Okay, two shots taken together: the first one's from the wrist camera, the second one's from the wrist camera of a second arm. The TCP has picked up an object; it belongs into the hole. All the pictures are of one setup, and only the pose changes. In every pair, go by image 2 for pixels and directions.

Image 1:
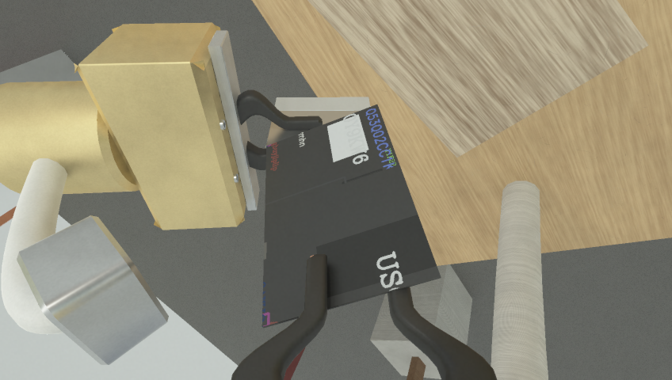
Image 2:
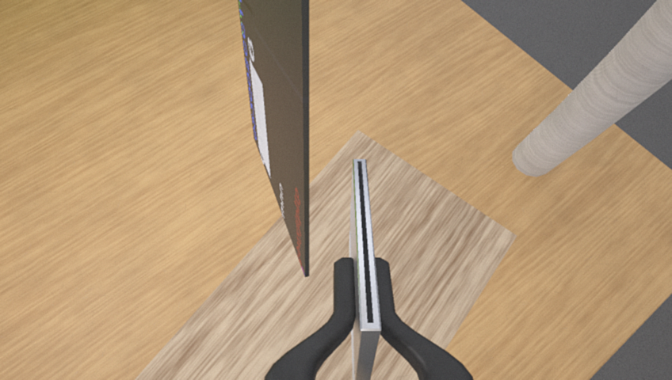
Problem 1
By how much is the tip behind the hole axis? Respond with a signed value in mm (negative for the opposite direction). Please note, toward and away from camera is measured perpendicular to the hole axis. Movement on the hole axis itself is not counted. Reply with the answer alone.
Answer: +1.8
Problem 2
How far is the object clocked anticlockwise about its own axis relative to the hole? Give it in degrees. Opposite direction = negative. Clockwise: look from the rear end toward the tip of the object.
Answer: +20
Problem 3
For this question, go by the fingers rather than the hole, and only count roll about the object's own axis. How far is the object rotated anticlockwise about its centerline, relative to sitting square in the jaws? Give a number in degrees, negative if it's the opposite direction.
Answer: +20
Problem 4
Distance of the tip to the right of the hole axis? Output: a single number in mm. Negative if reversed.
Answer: -22.6
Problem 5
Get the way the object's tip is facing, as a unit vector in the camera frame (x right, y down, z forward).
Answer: [-0.05, 0.77, 0.64]
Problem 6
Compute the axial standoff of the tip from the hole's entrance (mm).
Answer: 12.8 mm

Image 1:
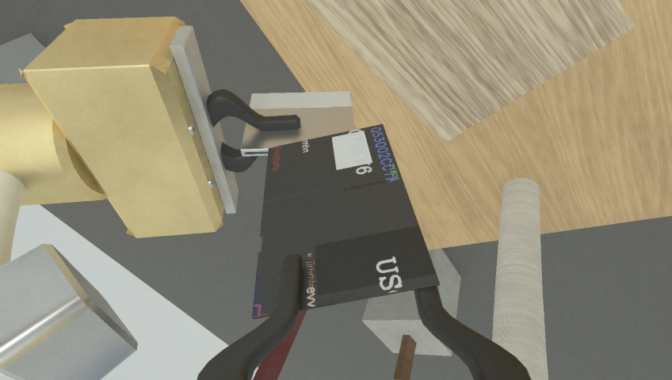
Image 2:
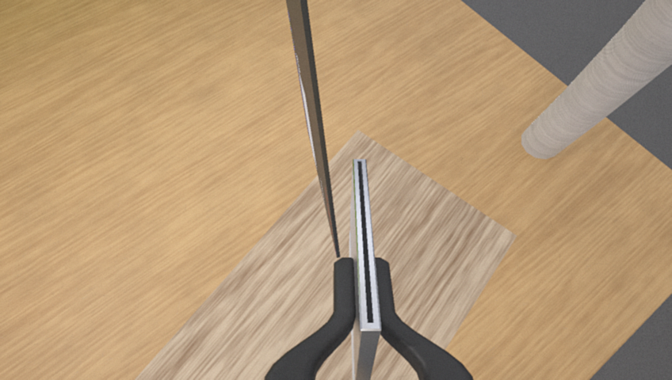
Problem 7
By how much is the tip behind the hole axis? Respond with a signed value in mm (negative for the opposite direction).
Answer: +12.3
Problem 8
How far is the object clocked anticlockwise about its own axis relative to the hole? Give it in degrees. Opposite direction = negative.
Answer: +11
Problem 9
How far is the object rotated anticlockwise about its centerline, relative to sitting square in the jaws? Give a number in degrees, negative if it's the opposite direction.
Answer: +11
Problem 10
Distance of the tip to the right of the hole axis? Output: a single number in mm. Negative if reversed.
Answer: -12.2
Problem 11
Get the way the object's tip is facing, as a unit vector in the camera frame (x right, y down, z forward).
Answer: [0.08, 0.72, 0.69]
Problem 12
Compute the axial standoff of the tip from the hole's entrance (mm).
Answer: 4.2 mm
